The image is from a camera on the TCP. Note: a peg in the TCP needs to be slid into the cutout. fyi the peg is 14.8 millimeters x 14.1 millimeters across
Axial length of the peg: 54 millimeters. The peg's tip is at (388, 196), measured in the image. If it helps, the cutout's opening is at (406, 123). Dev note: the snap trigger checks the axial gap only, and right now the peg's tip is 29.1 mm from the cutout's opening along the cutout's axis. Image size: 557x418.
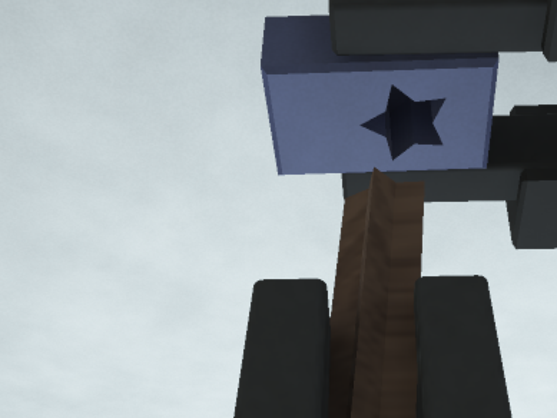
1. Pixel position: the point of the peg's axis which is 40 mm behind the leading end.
(374, 382)
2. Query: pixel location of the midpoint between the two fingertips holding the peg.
(371, 321)
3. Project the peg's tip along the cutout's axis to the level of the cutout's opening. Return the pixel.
(383, 98)
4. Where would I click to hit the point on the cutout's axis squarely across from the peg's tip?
(414, 221)
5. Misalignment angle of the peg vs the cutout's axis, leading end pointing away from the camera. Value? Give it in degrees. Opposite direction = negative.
-1.1
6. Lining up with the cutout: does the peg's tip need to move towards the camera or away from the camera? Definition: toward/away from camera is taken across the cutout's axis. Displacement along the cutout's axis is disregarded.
away
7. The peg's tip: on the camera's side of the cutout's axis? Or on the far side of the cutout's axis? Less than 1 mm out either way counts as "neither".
camera's side
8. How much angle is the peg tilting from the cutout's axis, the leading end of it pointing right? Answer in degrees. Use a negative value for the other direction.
5.3
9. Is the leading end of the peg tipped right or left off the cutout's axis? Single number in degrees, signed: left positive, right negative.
-5.3
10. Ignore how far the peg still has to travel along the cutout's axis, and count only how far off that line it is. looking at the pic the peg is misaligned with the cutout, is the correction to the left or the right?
to the right
